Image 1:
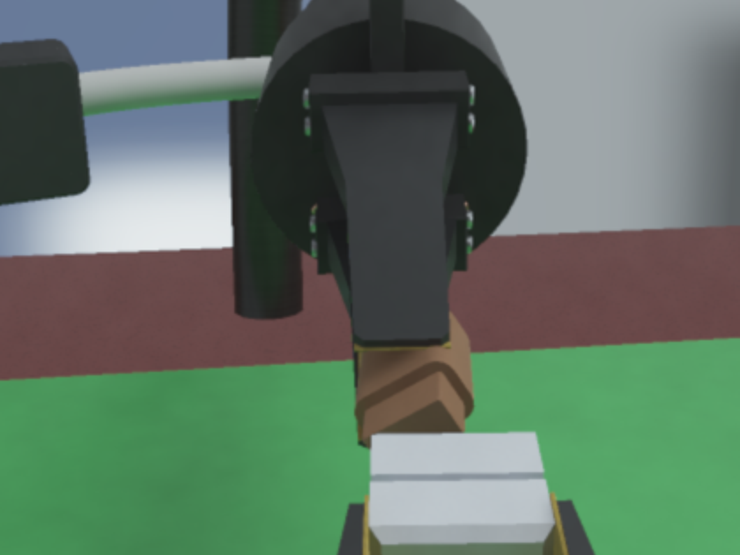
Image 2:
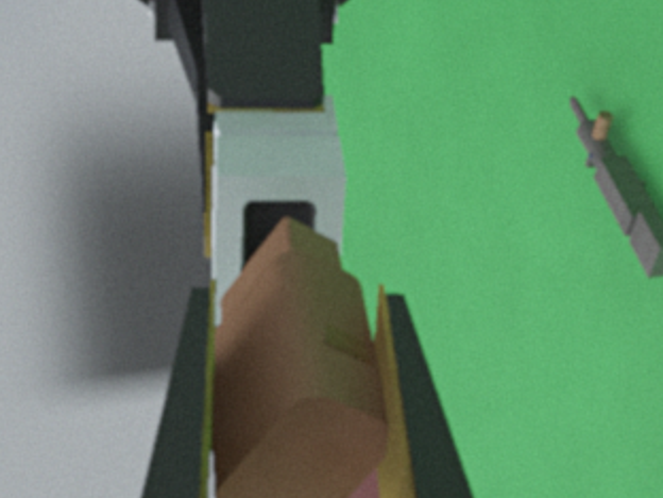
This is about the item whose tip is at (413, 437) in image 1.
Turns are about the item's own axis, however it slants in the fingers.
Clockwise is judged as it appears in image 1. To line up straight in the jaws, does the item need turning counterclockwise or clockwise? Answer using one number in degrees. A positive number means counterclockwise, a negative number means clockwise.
-32
